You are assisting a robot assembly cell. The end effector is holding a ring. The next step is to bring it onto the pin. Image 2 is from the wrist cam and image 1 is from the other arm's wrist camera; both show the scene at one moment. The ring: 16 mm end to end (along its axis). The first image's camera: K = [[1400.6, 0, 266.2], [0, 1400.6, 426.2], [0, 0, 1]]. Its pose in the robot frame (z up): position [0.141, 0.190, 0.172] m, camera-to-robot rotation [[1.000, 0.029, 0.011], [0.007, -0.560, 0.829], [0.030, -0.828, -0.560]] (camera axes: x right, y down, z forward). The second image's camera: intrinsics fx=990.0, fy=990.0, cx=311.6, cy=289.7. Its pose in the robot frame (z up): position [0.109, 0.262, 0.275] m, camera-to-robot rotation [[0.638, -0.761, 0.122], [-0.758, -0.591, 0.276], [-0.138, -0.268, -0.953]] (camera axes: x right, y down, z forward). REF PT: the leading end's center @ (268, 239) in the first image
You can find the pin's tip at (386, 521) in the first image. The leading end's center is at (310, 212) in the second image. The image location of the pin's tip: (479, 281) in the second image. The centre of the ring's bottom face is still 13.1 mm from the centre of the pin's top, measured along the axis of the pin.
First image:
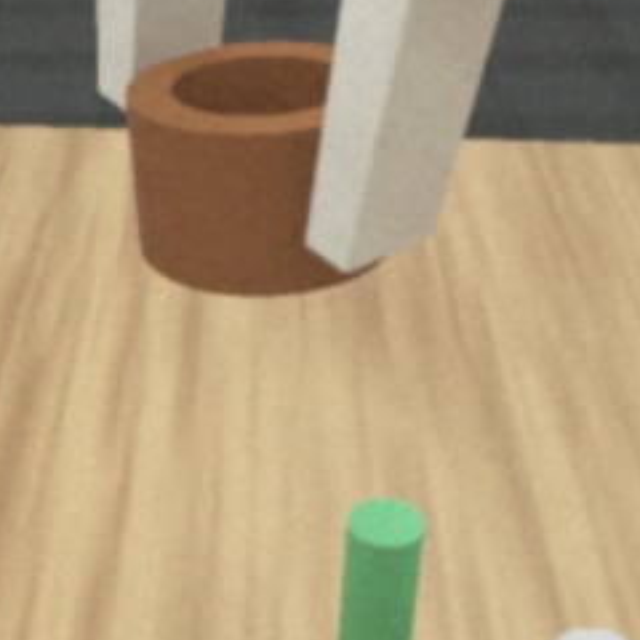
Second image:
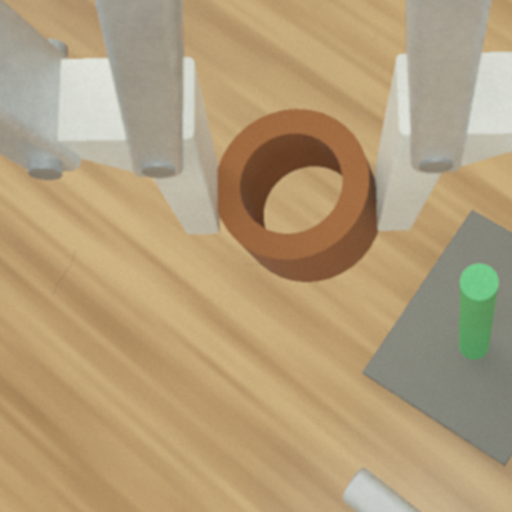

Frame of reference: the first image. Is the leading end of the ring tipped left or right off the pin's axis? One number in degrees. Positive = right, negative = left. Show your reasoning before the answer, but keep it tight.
Leading end at (268, 239)
10 mm back along its center line: (263, 146)
If it were straight, that would be at (271, 147)
The difference has a component of 7.6 px left
At about 10.11 px/mm, that's 7.6 / 10.11 = 0.8 mm
Its upper end leans asin(0.8 / 10) = 5° that way, so its leading end points right
=> 5

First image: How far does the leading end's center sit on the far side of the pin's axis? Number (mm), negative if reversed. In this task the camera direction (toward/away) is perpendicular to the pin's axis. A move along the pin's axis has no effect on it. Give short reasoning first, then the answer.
The first image: leading end at (268, 239), pin at (386, 521)
The second image: leading end at (310, 212), pin at (479, 281)
Let g be the gap along the axis, d the offset away from the first image's camera, and s the offset to the right in the first image
s ≈ -13.0 mm
In the first image it looks 27.6 mm out along the axis: 0.79 g + 0.61 d + 0.04 s = 27.6
In the second image it looks -31.1 mm across the axis (right is positive): -0.8 d + 0.59 s = -31.1
Solving: g = 13.0 mm, d = 29.3 mm
=> 29.3

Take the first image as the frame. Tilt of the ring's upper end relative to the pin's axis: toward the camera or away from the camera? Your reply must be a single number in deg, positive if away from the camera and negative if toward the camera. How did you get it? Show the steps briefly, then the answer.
If it were straight, the ring would be seen about 64° from end-on
It's seen about 65° from end-on
Its upper end leans 65 - 64 = 1° away from the camera, so its leading end points toward the camera
=> 1

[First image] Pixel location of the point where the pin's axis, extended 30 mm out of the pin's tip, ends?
(415, 219)

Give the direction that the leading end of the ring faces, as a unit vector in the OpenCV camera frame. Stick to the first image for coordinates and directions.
[0.04, 0.84, 0.54]

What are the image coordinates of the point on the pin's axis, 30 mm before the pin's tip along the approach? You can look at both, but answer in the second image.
(483, 229)

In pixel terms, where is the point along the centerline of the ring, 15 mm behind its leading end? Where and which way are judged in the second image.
(292, 185)

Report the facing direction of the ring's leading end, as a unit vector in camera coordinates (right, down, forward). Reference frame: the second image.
[0.20, 0.23, 0.95]

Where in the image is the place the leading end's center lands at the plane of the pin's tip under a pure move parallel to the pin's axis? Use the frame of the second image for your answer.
(320, 235)

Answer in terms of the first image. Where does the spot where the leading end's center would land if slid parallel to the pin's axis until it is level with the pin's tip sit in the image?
(264, 348)

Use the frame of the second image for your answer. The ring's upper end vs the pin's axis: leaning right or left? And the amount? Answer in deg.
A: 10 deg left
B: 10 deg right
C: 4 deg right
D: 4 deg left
D

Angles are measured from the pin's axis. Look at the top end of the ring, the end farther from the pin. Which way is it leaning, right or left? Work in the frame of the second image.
Left

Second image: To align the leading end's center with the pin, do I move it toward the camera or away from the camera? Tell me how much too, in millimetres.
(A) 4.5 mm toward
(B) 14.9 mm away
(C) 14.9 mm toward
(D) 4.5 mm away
C

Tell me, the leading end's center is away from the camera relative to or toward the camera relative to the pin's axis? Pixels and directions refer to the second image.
away

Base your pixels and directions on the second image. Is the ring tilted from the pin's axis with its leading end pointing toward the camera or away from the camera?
away

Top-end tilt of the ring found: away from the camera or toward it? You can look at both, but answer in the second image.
The top end is tilted 2° toward the camera.
